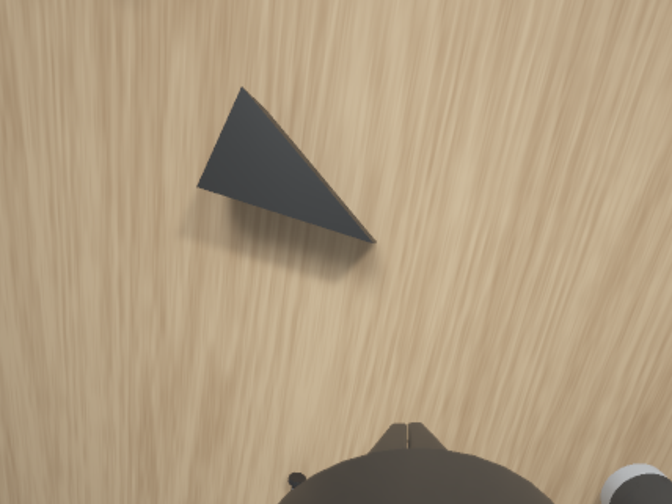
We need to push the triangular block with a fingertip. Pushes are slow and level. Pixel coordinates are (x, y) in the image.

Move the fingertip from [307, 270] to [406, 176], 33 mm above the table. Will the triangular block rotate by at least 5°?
Yes.
